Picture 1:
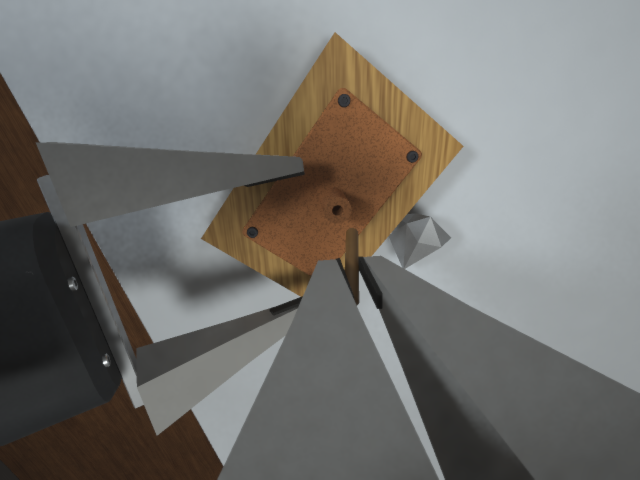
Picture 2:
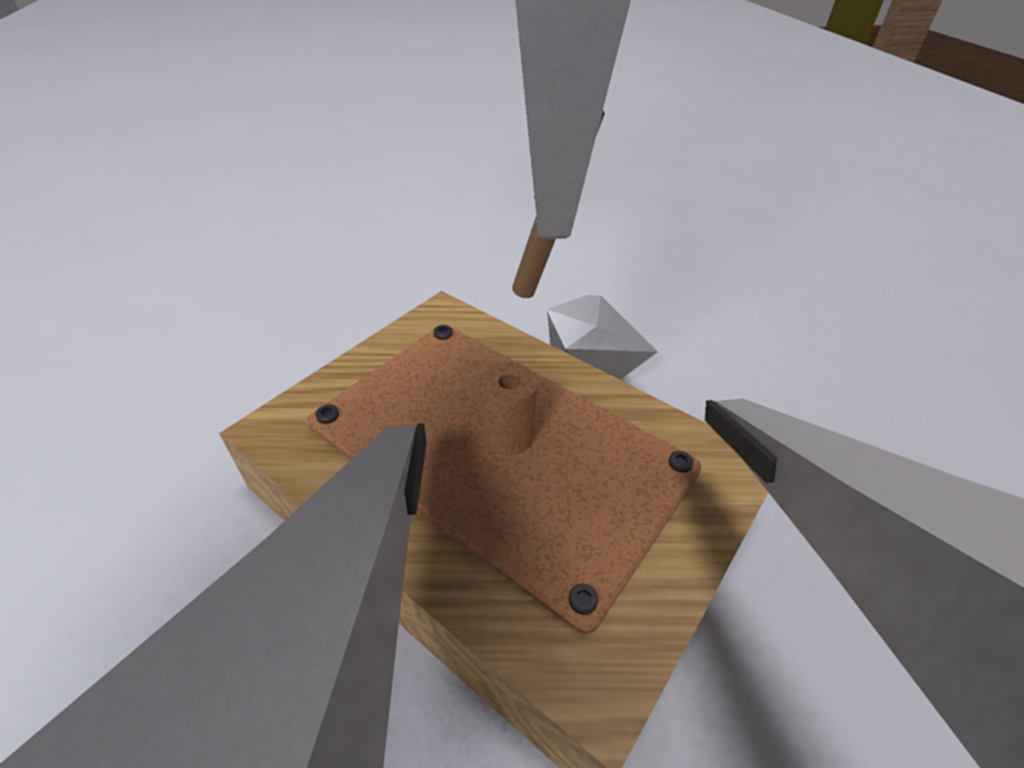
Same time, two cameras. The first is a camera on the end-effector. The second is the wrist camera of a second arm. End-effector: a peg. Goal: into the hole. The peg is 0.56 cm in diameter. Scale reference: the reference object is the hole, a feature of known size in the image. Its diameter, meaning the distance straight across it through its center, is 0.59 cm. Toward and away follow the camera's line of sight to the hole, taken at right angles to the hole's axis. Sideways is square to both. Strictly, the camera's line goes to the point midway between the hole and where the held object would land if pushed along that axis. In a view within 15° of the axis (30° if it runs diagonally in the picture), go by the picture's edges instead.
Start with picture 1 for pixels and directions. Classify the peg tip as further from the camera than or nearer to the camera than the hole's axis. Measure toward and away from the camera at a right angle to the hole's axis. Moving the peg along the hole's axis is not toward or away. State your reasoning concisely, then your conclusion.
Picture 1: tip at (352, 233), hole at (337, 210)
Picture 2: tip at (523, 289), hole at (509, 381)
Let g be the gap along the axis, d the offset away from picture 1's camera, and s the offset to the right in picture 1
s ≈ 1.3 mm
In picture 1 it looks 12.3 mm out along the axis: 0.32 g + 0.95 d - 0.01 s = 12.3
In picture 2 it looks 21.4 mm out along the axis: 0.72 g + 0.3 d + 0.62 s = 21.4
Solving: g = 27.0 mm, d = 3.9 mm
Answer: further
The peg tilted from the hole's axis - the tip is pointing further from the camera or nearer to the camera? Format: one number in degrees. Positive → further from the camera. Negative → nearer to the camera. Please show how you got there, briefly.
Tip at (352, 233)
30 mm back along its center line: (351, 275)
If it were straight, that would be at (366, 260)
The difference has a component of 8.4 px further from the camera
At about 2.29 px/mm, that's 8.4 / 2.29 = 3.7 mm
Its back end leans asin(3.7 / 30) = 7° that way, so its tip points nearer to the camera
Answer: -7
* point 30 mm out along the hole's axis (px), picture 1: (347, 229)
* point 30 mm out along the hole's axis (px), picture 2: (511, 285)
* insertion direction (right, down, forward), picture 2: [-0.02, 0.72, 0.70]
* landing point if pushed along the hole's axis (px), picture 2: (520, 374)
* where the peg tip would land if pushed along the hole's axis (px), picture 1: (342, 215)
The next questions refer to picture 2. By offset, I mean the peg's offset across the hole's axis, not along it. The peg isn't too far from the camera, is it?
Yes, it is.
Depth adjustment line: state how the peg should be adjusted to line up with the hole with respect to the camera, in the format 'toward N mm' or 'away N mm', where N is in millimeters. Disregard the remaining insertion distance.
toward 2.9 mm
